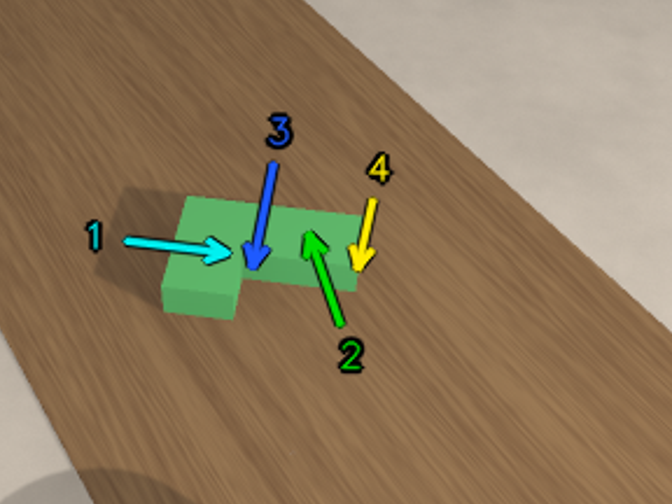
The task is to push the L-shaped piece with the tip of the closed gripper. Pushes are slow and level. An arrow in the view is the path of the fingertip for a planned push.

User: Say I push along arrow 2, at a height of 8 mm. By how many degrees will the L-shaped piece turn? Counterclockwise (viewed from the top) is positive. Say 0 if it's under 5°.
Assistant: 43
